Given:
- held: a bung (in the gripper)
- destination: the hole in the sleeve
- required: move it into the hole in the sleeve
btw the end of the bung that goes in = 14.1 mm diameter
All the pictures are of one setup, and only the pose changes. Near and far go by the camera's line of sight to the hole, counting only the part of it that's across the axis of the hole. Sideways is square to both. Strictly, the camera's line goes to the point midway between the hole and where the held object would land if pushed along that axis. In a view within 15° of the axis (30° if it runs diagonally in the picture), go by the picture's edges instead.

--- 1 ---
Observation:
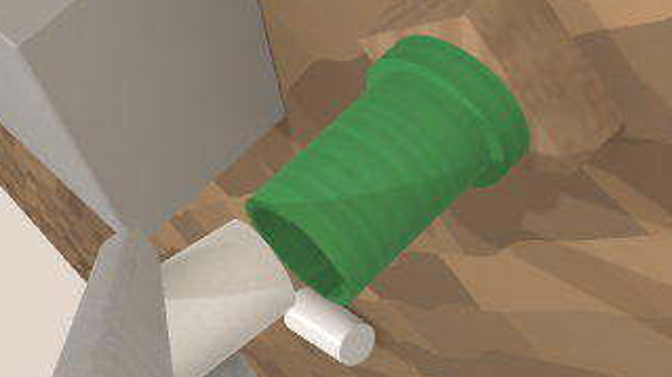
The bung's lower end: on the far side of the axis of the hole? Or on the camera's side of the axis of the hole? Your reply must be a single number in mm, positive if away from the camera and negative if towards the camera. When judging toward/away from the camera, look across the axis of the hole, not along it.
+1
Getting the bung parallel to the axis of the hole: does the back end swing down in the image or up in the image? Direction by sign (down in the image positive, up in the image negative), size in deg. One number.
+8
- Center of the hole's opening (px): (296, 252)

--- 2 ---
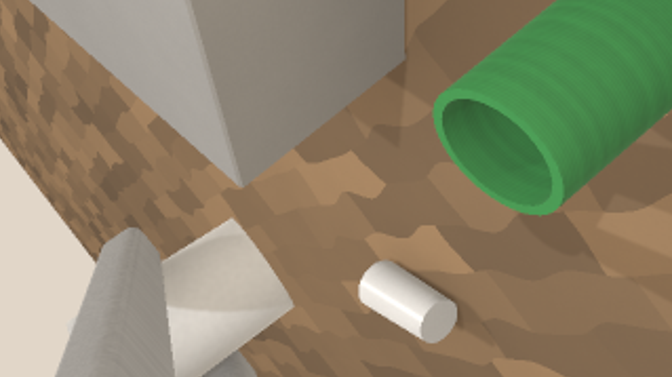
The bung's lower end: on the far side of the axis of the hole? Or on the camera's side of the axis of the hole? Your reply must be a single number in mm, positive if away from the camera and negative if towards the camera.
+12
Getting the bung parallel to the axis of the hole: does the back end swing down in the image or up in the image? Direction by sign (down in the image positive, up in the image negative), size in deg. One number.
+5
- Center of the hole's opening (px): (494, 152)

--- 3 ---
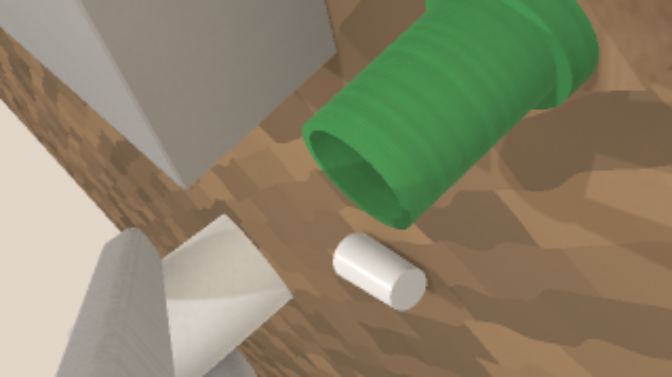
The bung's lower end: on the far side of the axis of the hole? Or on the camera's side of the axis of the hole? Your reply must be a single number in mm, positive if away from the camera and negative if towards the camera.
+2
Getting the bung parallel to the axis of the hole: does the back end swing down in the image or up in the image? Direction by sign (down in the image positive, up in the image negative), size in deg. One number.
+4
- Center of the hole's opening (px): (354, 176)

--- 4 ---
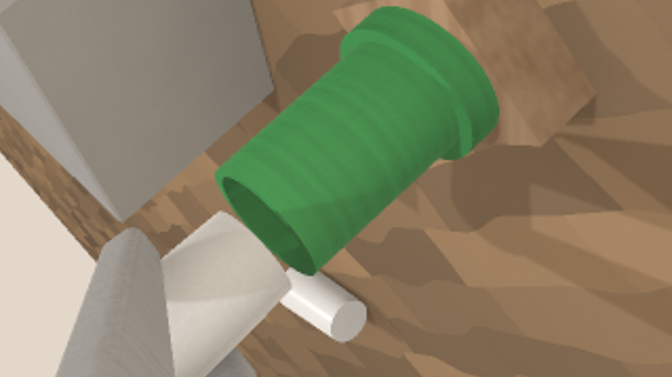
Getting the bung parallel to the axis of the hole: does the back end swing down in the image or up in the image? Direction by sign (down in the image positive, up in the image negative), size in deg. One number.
0
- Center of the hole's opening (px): (263, 222)
